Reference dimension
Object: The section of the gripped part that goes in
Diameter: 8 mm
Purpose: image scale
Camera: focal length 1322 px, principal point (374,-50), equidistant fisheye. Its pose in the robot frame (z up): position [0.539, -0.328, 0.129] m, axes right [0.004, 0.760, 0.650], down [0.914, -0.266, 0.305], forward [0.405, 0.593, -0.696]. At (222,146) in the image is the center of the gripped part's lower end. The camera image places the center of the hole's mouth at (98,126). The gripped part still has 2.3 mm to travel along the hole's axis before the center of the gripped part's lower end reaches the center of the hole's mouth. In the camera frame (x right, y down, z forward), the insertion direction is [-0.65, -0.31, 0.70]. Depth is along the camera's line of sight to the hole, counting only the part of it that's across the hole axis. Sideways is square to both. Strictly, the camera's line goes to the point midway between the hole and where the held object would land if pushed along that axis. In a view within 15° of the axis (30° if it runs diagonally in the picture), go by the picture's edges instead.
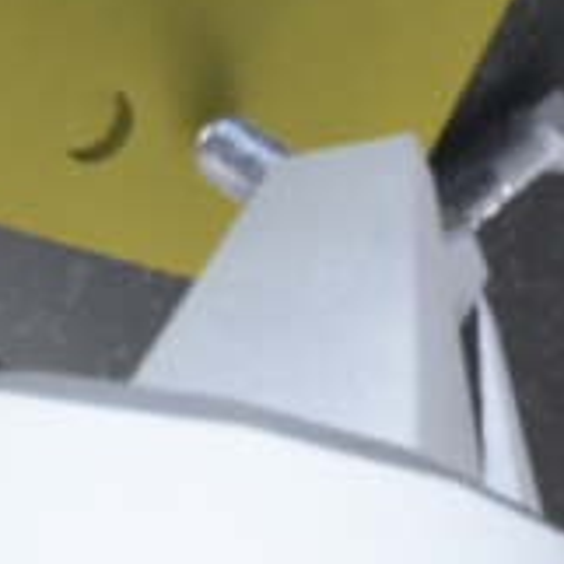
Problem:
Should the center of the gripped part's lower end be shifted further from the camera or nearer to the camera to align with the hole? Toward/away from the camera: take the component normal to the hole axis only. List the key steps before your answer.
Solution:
Tip at (222,146), hole at (98,126)
Gap along the axis ≈ 2.3 mm
Pushed straight in, it lands at (210,137)
Its miss has a component of 96.0 px further from the camera
Scale that way ≈ 6.97 px/mm
Offset = 96.0 / 6.97 = 13.8 mm
=> Nearer

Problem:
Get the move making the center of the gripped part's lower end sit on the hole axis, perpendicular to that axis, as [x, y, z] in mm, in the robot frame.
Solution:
[-6.7, -13.6, 0.0]

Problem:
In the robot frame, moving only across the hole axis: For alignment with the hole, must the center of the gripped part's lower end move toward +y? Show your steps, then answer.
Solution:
Move toward the bottom of the picture ≈ 6.4 mm, along [0.63, -0.78, 0.00]
Move further from the camera ≈ -13.8 mm, along [0.78, 0.63, 0.00]
y: 6.4 × -0.78 + -13.8 × 0.63 = -13.7 mm
=> No

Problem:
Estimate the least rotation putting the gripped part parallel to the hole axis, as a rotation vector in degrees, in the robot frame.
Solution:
[0, 1, 0]

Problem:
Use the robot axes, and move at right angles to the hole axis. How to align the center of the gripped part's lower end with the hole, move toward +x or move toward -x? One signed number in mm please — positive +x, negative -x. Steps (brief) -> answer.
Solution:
Move toward the bottom of the picture ≈ 6.4 mm, along [0.63, -0.78, 0.00]
Move further from the camera ≈ -13.8 mm, along [0.78, 0.63, 0.00]
x: 6.4 × 0.63 + -13.8 × 0.78 = -6.7 mm
=> -6.7

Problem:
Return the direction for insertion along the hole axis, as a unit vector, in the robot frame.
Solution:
[0.00, 0.00, -1.00]

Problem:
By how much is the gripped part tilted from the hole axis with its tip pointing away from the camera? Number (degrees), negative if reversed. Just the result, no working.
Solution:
1

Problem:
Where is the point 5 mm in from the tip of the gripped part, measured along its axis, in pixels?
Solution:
(249,165)

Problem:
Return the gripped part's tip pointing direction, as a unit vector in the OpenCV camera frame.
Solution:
[-0.65, -0.29, 0.70]

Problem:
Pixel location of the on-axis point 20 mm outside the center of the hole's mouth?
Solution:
(206,213)

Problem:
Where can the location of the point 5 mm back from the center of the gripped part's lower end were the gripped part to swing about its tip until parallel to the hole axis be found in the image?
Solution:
(249,165)
